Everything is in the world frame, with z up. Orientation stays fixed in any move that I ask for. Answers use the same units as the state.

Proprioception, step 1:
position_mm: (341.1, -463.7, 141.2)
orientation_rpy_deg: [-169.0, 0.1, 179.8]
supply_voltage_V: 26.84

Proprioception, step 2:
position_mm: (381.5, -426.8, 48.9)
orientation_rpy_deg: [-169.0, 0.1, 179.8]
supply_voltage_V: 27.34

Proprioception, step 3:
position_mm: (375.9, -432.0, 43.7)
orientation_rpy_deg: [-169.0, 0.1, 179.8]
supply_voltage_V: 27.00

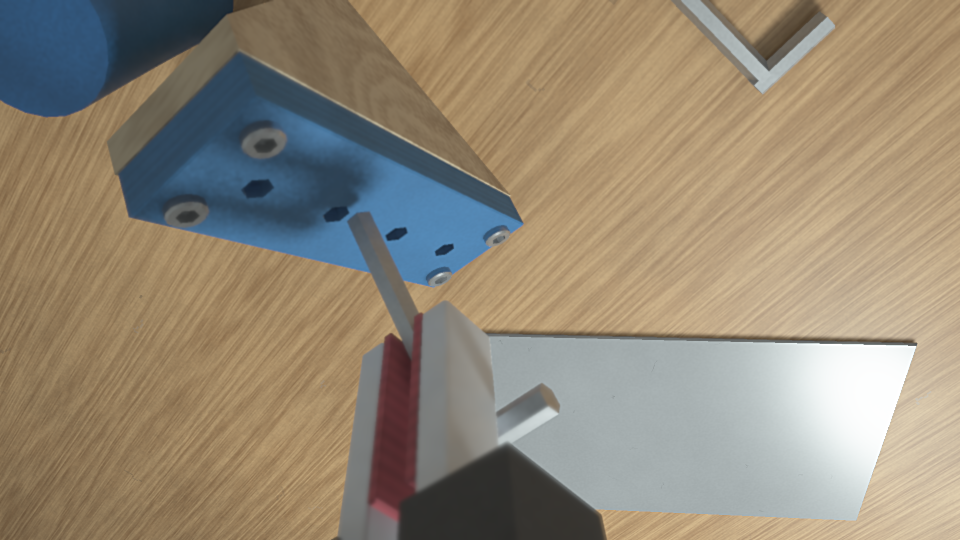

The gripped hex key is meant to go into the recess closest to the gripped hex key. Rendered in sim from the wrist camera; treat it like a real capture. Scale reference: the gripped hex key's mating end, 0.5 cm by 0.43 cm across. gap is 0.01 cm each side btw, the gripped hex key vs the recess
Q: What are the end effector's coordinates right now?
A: (375.9, -432.0, 43.7)

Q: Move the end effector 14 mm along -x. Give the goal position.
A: (361.9, -432.0, 43.7)

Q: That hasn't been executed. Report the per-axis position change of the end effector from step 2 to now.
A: (-5.6, -5.2, -5.2)
